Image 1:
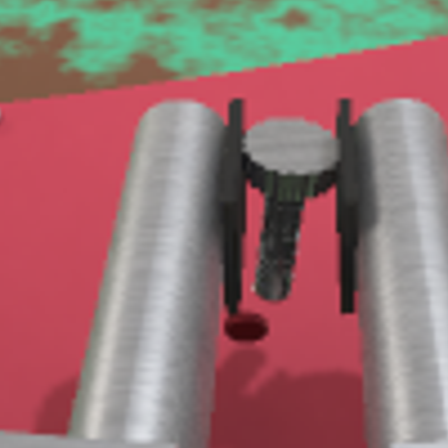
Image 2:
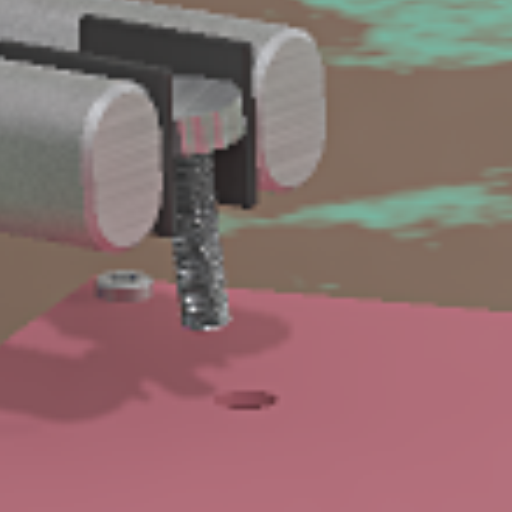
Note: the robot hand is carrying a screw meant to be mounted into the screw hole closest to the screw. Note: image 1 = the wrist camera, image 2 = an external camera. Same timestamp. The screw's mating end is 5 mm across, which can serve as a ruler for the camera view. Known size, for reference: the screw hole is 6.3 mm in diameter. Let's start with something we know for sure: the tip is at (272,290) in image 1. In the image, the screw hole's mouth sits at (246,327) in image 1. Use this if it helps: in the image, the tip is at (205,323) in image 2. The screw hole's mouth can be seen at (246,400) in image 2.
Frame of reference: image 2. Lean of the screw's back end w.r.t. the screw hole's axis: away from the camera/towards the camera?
Towards
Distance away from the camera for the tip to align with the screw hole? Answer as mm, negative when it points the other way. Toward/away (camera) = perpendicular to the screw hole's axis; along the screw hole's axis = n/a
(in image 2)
+1.7
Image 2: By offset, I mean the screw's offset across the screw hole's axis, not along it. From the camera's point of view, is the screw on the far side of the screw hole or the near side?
The near side
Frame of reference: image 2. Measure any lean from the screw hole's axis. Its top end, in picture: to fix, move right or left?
right
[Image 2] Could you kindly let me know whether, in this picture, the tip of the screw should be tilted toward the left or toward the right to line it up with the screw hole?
The tip should be tilted toward the left.
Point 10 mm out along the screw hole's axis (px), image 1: (244,273)
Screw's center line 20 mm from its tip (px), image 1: (289,170)
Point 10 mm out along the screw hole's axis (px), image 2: (243,304)
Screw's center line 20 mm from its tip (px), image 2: (183,133)
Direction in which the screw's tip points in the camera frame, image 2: [0.03, 0.89, 0.46]
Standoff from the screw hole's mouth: 8.6 mm
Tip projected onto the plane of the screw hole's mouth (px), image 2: (208,406)
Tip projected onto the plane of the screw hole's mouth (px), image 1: (273,336)
